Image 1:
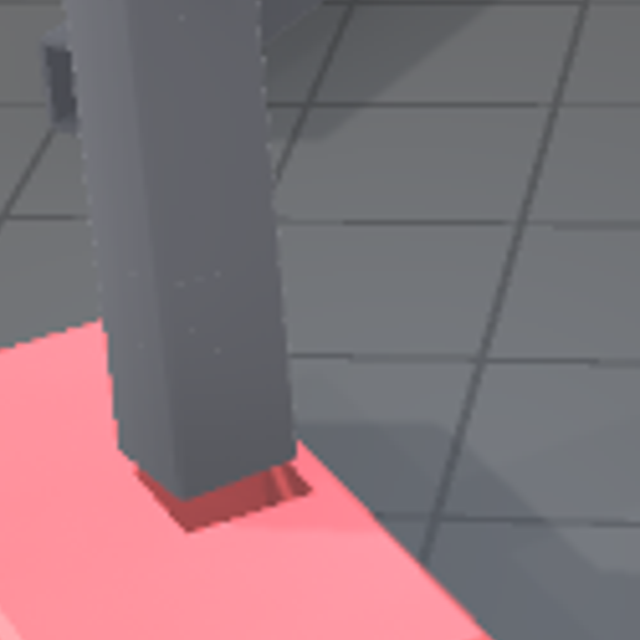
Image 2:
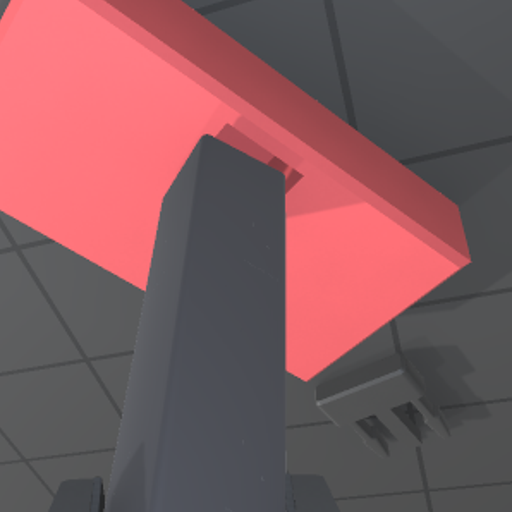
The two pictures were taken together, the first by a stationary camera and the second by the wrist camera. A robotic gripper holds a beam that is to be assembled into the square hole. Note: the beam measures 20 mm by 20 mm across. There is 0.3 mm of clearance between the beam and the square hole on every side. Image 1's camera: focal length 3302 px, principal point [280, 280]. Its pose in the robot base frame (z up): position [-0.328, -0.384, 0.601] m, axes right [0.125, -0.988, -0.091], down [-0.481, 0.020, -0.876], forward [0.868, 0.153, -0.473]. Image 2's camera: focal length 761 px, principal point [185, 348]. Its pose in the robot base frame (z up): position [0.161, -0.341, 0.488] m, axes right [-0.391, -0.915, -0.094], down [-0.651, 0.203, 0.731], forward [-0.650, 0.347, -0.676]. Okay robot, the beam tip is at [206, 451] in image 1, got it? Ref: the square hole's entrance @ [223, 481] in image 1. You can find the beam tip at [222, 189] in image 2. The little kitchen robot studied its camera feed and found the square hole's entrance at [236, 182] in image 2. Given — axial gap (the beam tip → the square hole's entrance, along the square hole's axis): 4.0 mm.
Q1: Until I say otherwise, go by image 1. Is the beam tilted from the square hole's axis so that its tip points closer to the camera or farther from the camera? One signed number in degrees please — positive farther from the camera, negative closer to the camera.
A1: -1
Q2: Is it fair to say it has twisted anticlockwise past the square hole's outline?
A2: Yes
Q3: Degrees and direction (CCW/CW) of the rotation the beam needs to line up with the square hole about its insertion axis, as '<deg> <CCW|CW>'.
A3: 7 CW
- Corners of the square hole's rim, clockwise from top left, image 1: [131, 470], [257, 430], [317, 492], [186, 534]
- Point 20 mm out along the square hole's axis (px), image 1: [209, 362]
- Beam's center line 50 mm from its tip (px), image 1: [174, 141]
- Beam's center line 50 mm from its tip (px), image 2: [206, 361]
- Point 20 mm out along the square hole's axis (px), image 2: [231, 241]
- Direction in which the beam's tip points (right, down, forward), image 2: [0.09, -0.72, 0.69]
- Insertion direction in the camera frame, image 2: [0.09, -0.73, 0.68]
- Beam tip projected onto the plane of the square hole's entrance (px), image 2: [223, 178]
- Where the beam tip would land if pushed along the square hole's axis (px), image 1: [209, 474]
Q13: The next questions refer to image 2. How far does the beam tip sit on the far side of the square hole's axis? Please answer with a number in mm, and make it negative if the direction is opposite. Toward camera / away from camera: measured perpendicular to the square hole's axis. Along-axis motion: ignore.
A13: -0.7
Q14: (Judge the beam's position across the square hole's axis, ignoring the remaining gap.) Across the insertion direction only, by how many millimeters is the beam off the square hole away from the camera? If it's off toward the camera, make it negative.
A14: -0.7 mm
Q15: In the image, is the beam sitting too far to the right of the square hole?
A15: No
